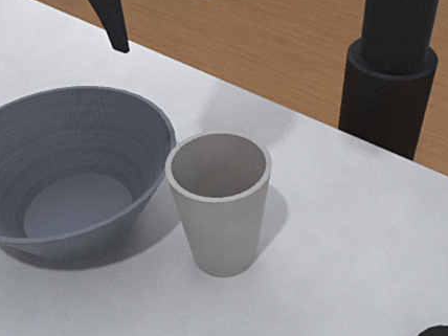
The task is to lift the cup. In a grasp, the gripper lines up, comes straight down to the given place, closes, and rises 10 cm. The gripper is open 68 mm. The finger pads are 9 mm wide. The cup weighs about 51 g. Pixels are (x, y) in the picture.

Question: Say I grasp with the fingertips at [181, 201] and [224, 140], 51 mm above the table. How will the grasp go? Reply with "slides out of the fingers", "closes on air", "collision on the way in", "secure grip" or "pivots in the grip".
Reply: collision on the way in
